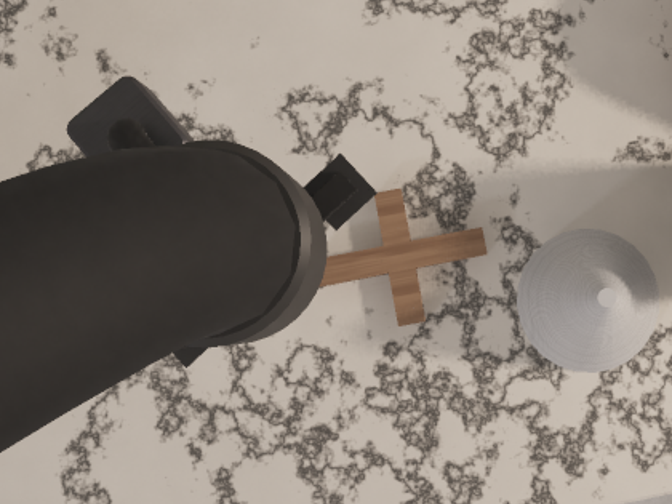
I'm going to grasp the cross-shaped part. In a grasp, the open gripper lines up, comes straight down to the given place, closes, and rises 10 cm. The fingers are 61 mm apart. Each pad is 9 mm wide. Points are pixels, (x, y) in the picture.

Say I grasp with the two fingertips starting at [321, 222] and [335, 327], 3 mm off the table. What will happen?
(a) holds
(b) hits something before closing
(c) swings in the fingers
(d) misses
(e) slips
a
